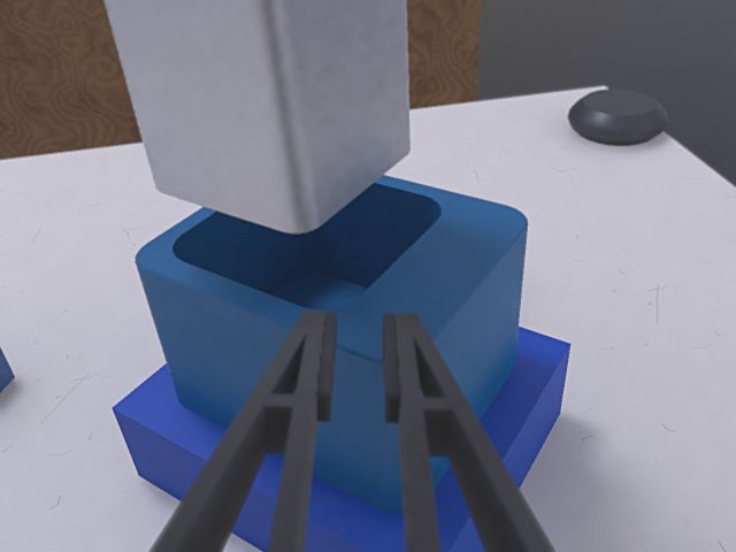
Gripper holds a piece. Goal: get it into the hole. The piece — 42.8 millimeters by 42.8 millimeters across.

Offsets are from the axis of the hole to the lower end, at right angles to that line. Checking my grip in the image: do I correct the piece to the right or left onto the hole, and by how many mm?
Right, 3.6 mm

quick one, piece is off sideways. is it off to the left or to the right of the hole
to the left

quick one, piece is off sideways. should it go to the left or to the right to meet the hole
to the right
